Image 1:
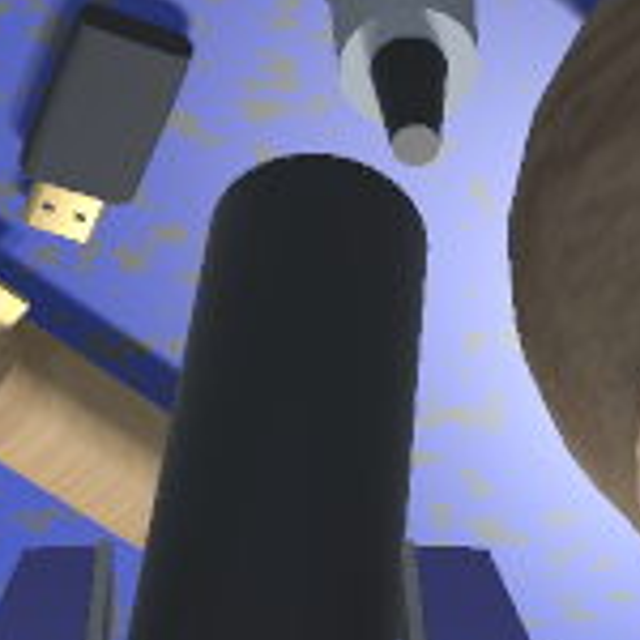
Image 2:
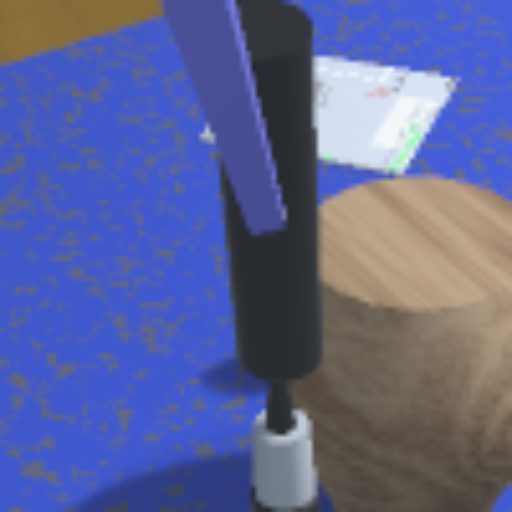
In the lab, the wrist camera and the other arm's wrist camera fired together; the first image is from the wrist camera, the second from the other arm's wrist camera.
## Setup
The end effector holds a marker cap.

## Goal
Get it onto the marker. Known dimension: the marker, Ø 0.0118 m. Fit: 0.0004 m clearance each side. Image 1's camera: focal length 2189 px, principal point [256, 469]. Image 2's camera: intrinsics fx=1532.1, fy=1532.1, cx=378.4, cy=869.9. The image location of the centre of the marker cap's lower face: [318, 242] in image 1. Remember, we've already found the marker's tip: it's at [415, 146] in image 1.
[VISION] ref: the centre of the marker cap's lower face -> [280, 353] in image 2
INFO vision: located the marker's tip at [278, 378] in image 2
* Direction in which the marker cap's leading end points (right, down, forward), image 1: [0.10, -0.67, 0.73]
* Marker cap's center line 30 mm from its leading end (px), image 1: [275, 549]
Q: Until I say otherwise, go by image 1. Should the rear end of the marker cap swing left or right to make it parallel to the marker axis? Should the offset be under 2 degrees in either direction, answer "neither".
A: Right
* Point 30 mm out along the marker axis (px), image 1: [441, 423]
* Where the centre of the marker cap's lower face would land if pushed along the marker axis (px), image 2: [283, 403]
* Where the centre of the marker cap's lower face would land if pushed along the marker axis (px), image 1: [315, 155]
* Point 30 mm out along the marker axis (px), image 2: [268, 223]
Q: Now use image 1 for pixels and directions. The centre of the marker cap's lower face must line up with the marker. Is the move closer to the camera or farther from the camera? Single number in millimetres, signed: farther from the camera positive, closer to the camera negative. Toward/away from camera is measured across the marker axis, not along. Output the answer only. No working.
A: -0.2
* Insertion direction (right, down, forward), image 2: [0.00, 0.59, 0.80]
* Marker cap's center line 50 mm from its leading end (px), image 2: [262, 77]
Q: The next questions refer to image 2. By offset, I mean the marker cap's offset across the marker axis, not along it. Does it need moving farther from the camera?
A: Yes.
